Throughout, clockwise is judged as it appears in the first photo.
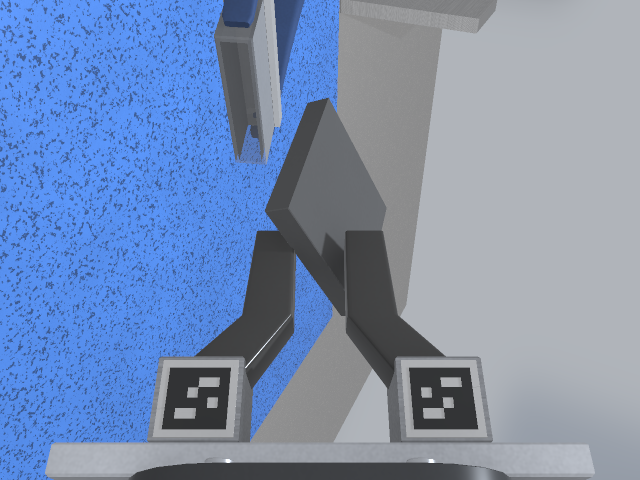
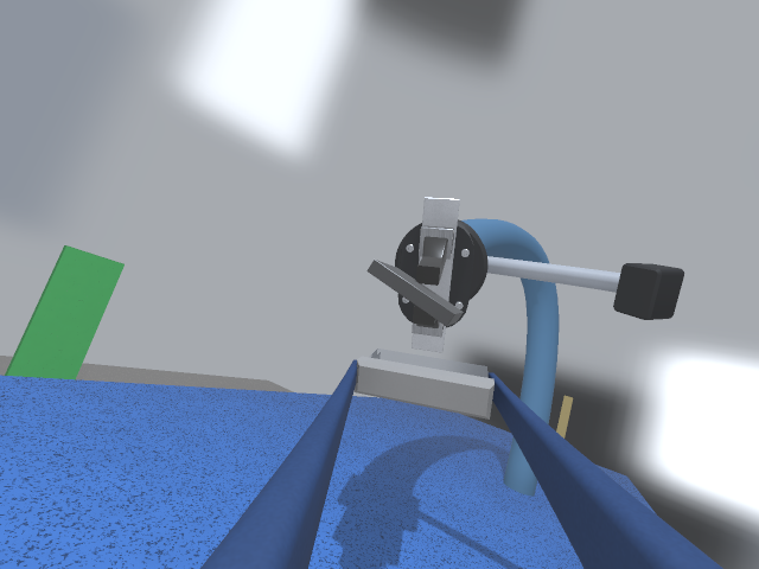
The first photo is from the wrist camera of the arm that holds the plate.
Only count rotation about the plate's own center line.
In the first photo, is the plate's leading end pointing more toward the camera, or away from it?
away

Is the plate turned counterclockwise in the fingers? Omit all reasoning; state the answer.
yes

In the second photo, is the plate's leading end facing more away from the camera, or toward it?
toward

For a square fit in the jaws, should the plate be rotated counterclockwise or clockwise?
clockwise
